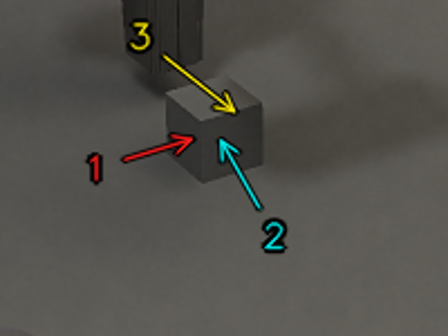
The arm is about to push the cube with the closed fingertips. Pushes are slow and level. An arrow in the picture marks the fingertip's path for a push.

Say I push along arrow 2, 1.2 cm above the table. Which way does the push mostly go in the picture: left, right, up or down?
up

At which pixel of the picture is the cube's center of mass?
[214, 128]

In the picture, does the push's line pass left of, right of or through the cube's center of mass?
Through it

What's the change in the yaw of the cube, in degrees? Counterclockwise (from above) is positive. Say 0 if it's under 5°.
0
